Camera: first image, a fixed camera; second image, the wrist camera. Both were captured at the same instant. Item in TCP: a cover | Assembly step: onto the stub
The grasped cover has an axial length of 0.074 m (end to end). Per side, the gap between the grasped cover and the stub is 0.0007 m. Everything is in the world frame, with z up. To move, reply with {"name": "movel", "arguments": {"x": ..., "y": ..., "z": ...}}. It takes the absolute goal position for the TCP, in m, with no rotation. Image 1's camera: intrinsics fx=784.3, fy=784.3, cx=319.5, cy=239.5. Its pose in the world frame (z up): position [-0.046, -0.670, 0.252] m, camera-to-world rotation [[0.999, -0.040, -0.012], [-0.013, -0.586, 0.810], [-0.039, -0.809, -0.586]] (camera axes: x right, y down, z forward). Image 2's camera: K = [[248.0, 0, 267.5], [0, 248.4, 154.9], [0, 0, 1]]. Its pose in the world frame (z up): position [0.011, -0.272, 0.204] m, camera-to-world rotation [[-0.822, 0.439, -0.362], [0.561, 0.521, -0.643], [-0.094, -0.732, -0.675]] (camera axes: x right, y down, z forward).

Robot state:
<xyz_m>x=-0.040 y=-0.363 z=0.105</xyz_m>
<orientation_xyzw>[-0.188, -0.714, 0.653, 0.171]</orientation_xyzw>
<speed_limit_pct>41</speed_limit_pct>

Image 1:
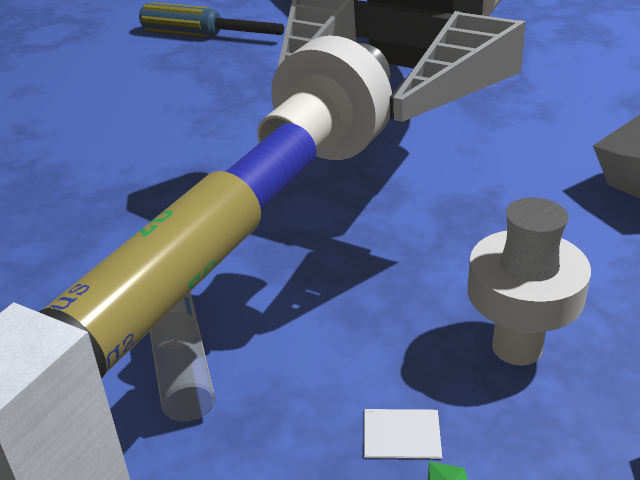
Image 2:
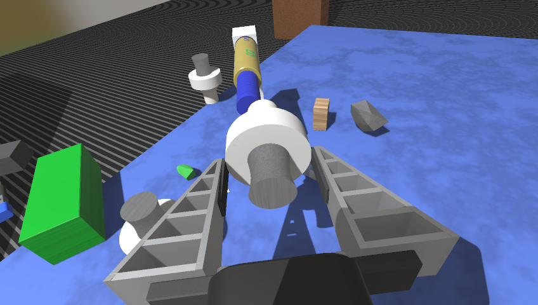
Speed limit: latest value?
41%
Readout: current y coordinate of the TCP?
-0.363
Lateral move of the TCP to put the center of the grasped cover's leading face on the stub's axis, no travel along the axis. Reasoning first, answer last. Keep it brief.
Now at x=-0.040 y=-0.363 z=0.105
Move by x=0.008 y=-0.005 z=0.003
x: -0.040 + 0.008 = -0.032
y: -0.363 - 0.005 = -0.368
z: 0.105 + 0.003 = 0.108
Answer: {"name": "movel", "arguments": {"x": -0.032, "y": -0.368, "z": 0.108}}
